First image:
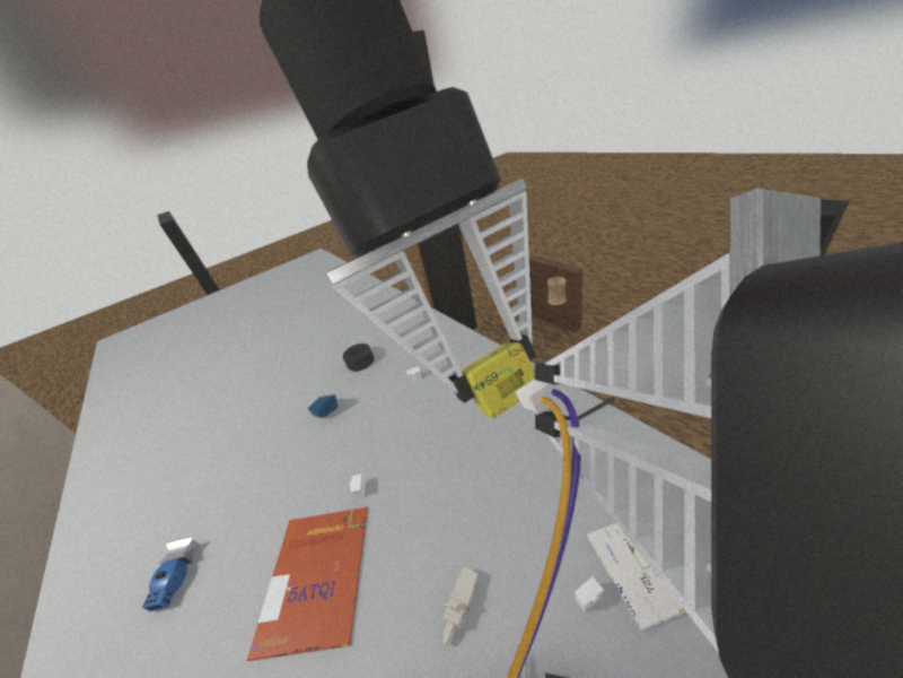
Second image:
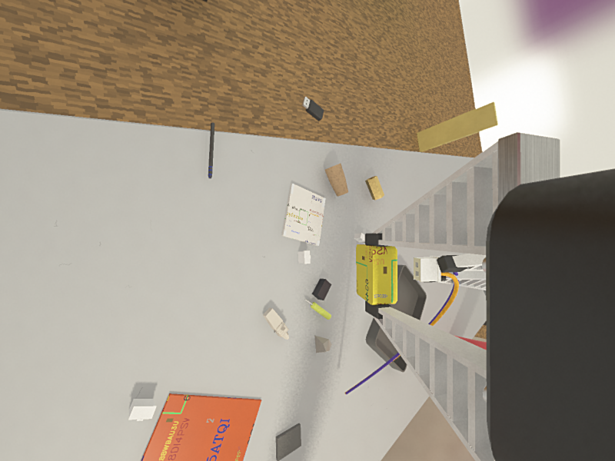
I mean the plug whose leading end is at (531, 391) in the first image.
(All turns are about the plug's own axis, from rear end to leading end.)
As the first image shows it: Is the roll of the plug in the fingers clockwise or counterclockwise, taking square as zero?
Counterclockwise
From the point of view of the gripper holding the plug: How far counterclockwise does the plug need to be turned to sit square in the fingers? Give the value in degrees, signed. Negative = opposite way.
-29
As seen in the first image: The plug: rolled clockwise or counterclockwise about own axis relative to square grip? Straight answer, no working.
Counterclockwise
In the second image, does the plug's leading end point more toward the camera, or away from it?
Toward
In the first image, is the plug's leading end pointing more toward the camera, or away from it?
Away
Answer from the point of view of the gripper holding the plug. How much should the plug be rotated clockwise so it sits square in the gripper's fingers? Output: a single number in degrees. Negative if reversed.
+29
